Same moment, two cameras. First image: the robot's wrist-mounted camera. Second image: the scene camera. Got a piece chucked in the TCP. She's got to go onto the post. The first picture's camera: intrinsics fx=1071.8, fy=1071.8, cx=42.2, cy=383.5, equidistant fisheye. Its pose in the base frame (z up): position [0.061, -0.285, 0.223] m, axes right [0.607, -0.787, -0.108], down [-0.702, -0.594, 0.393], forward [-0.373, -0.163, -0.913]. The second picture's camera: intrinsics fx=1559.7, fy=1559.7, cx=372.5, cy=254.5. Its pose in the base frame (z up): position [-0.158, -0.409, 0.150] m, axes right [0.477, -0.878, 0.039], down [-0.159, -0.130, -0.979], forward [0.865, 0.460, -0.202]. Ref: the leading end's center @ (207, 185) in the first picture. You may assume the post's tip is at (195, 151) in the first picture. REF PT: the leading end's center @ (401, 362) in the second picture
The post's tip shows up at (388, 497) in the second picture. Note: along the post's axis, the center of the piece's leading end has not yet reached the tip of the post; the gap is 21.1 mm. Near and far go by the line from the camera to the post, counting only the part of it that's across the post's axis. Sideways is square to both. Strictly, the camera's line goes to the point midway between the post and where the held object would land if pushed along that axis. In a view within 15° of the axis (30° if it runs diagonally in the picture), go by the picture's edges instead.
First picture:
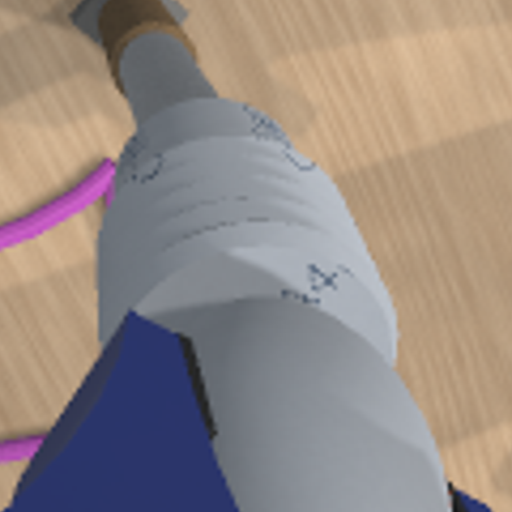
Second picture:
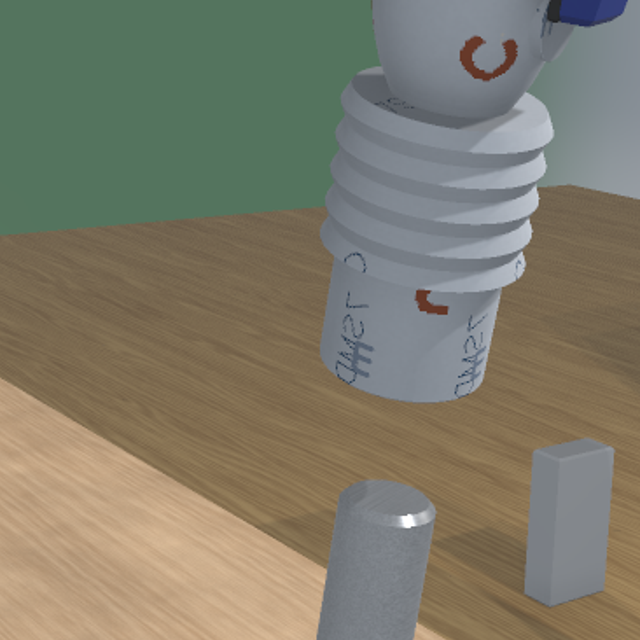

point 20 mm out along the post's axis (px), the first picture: (215, 192)
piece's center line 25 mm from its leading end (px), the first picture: (233, 284)
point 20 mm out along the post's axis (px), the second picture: (409, 373)
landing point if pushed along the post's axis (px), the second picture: (379, 492)
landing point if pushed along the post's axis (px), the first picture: (188, 142)
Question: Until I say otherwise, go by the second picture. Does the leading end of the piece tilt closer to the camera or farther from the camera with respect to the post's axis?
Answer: farther
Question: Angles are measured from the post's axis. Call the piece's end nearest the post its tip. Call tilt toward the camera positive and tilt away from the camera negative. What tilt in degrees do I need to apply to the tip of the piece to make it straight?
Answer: +8°
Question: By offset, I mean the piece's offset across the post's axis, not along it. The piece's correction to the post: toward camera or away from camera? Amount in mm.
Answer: Toward camera, 1.0 mm.
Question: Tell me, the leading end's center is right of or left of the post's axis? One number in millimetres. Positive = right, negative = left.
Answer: -1.4
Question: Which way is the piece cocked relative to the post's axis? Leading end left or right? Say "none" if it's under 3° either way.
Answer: none
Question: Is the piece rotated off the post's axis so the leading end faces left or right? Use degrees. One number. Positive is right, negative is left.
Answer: -1
